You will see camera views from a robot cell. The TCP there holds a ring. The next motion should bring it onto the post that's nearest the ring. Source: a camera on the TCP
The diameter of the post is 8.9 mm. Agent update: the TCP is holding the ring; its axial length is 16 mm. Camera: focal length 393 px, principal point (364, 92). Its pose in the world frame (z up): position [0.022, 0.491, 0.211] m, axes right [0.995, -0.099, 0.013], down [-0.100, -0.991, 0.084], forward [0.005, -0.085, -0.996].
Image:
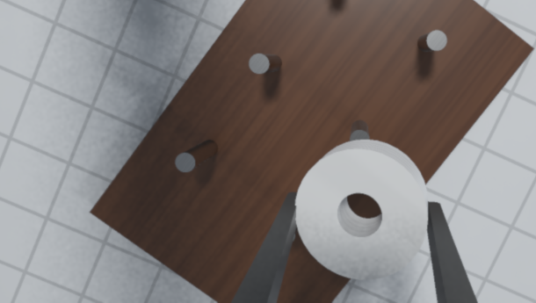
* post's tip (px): (359, 139)
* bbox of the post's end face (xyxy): [349, 129, 369, 149]
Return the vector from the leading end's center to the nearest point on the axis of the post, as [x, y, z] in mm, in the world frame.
[-1.0, 16.8, 0.0]
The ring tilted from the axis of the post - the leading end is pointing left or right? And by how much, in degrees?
10° right
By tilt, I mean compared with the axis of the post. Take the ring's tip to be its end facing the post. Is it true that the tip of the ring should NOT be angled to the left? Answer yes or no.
no
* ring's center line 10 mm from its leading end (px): (362, 208)
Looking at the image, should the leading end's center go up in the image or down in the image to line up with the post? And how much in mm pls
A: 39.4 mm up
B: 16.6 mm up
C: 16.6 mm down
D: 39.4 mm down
B
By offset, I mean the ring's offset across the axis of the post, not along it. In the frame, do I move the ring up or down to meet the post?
up
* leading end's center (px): (366, 198)
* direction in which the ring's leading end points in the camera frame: [0.16, -0.08, 0.98]
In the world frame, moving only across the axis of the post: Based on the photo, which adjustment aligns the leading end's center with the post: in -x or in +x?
-x
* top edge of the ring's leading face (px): (366, 139)
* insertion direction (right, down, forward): [-0.01, -0.08, 1.00]
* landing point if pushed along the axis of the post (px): (365, 175)
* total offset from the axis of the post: 16.8 mm
